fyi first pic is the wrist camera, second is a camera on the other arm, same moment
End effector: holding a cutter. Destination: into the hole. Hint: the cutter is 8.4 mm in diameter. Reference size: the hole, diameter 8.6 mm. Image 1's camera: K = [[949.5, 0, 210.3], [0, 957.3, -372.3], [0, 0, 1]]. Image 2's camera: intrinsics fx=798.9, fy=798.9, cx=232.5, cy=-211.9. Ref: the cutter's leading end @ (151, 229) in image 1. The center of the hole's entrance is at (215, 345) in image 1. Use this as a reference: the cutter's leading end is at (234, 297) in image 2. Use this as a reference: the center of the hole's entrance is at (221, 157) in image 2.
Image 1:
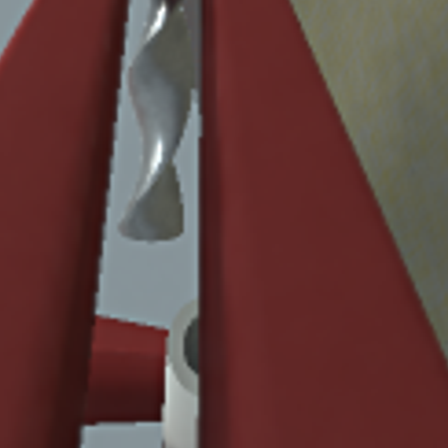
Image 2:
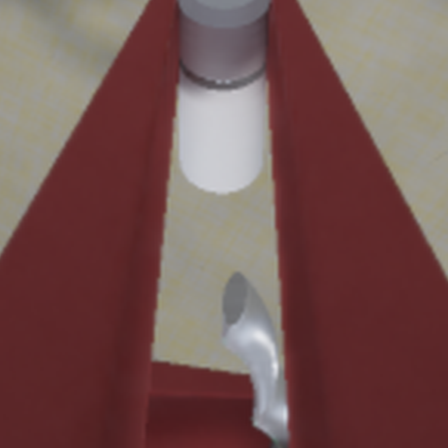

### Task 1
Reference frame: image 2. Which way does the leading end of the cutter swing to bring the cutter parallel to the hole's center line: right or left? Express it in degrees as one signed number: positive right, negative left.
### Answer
+15
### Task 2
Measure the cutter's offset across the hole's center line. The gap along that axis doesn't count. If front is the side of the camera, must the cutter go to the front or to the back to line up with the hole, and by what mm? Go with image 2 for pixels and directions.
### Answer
To the back, 9.2 mm.
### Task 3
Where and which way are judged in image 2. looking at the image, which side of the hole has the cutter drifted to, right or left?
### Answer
right
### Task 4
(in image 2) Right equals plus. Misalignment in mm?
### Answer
2.5 mm
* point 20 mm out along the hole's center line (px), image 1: (223, 249)
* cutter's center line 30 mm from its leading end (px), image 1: (164, 11)
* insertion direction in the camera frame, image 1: [-0.05, 0.90, 0.42]
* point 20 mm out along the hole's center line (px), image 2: (219, 247)
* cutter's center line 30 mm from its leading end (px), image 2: (277, 415)
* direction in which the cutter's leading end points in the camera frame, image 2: [-0.24, -0.89, -0.38]
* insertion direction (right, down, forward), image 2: [0.02, -0.92, -0.39]
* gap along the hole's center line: 18.7 mm
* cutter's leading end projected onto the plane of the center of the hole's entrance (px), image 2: (237, 210)
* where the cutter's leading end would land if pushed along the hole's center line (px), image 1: (148, 318)
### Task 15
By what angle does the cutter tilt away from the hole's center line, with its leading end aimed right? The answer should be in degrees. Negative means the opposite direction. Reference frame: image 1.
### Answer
0
